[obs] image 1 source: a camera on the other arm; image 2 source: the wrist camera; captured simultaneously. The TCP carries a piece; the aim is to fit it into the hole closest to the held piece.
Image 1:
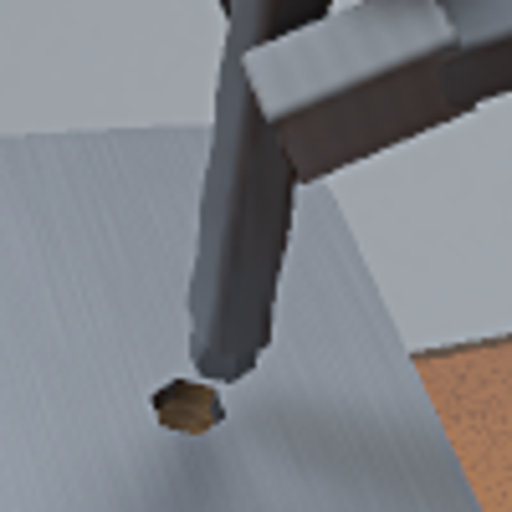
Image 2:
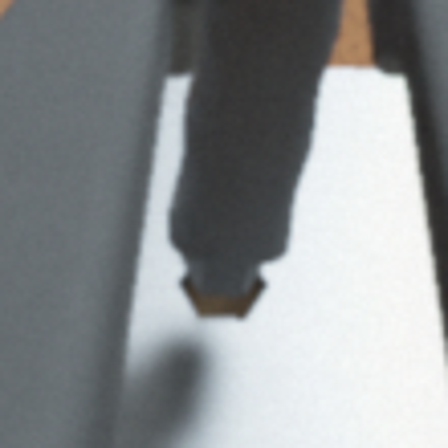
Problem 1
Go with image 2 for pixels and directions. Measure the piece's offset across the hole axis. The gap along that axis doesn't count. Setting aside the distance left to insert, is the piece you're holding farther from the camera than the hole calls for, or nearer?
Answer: Nearer

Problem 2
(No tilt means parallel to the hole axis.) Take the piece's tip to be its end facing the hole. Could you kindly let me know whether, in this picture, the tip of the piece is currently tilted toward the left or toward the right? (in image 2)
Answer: The tip is tilted toward the left.

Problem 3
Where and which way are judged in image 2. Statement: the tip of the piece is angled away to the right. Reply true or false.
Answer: false

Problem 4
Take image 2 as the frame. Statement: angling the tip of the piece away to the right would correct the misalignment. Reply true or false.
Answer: true
